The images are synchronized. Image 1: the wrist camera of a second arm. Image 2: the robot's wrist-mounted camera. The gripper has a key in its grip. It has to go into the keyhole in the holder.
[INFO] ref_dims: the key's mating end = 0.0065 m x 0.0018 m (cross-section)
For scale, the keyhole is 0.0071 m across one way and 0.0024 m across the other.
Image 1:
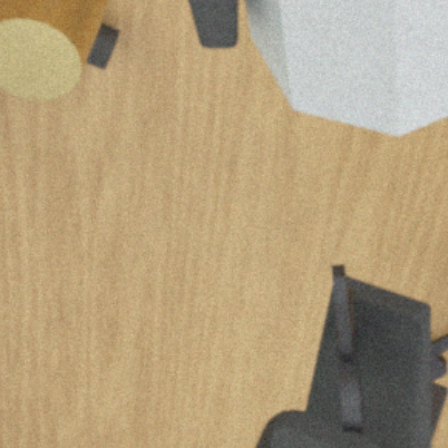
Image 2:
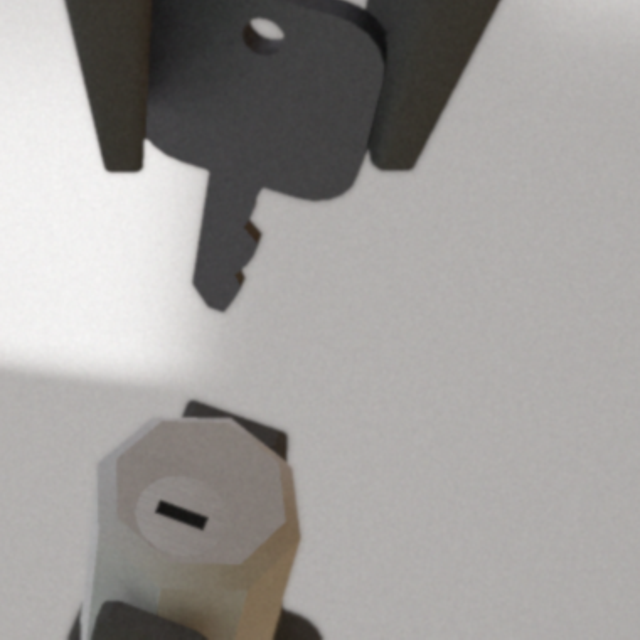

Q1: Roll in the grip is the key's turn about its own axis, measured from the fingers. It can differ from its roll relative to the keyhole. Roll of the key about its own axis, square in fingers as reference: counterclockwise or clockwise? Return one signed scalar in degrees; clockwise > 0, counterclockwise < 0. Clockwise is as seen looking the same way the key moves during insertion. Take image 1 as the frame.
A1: 22
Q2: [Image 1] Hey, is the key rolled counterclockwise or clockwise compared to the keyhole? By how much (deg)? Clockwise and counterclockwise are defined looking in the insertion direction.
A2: 0°
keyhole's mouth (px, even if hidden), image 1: x=345, y=49
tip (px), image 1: x=338, y=270
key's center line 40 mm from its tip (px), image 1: x=353, y=399
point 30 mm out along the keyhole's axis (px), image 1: x=356, y=200
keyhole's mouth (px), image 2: x=181, y=515
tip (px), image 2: x=218, y=305
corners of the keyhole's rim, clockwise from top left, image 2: x=159, y=499, x=209, y=517, x=203, y=531, x=154, y=512
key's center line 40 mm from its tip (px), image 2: x=268, y=22
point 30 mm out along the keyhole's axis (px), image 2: x=206, y=380
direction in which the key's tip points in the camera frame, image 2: [-0.05, 0.69, 0.72]
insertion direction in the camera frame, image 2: [-0.05, 0.69, 0.72]
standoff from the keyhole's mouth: 47.9 mm
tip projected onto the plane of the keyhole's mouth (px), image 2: x=176, y=535
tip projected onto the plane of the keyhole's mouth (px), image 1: x=314, y=48
